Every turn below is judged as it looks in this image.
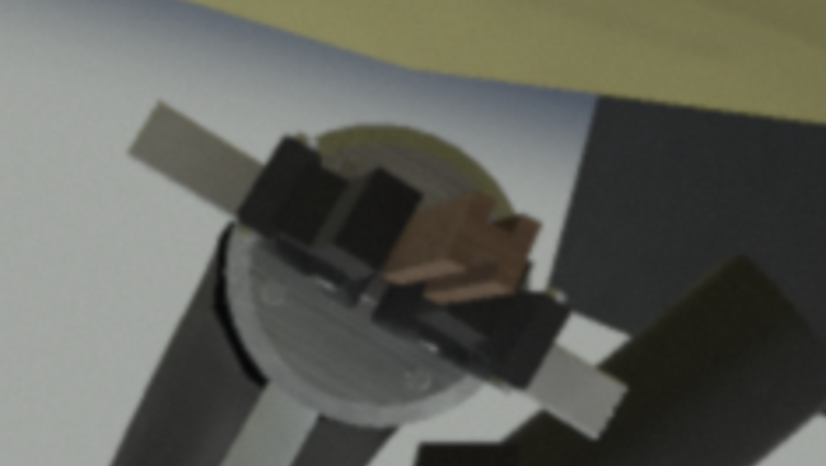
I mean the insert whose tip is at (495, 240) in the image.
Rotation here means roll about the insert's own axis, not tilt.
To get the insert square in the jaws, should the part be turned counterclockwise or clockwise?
clockwise
